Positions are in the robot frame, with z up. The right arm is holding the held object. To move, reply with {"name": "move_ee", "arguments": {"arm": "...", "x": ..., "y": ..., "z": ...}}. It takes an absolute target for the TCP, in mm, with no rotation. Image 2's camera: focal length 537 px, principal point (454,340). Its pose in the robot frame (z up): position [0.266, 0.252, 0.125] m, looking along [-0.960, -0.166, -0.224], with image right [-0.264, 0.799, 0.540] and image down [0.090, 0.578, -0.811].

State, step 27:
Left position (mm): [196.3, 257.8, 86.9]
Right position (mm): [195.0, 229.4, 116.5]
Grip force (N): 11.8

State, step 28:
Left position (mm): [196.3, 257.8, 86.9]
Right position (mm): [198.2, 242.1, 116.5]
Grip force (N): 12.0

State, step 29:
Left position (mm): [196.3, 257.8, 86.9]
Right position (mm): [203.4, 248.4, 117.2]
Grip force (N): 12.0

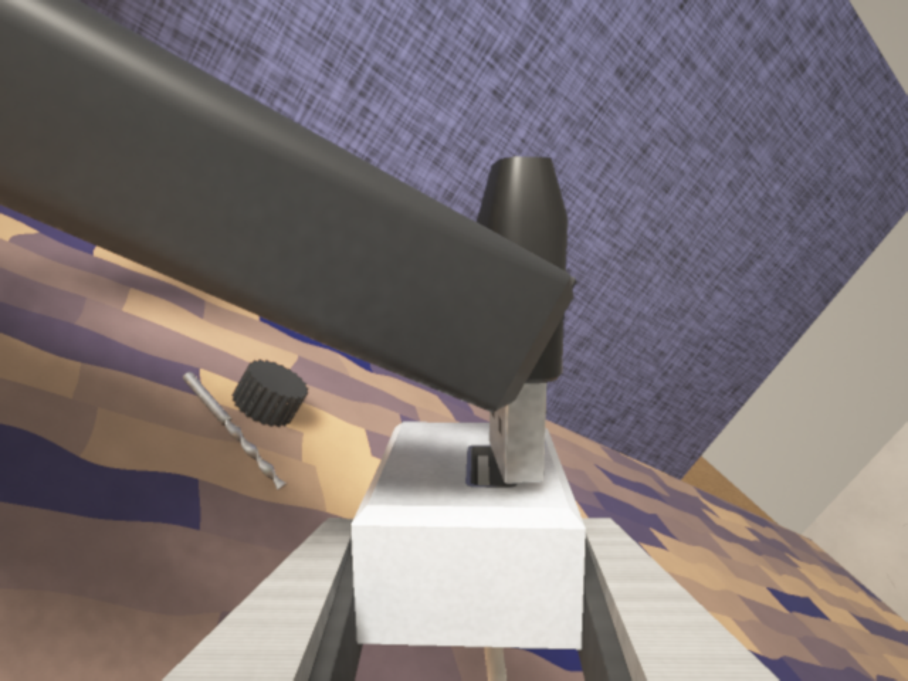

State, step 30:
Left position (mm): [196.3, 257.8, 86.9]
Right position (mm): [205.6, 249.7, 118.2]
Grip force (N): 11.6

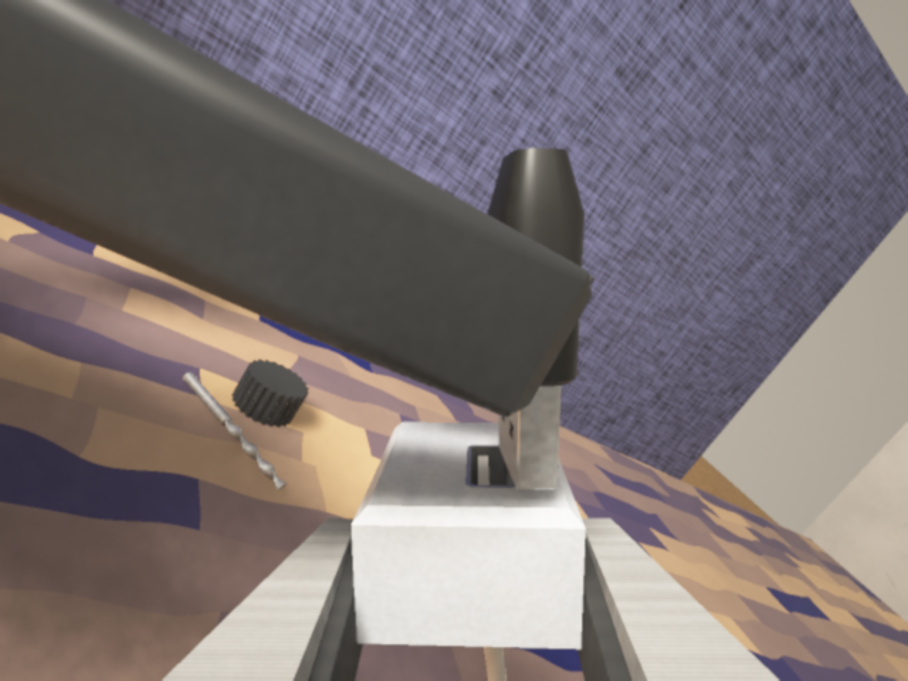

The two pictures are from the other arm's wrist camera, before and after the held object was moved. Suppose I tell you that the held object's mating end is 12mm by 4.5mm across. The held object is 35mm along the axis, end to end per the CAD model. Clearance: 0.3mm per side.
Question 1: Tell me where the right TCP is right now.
[205.6, 249.7, 118.2]
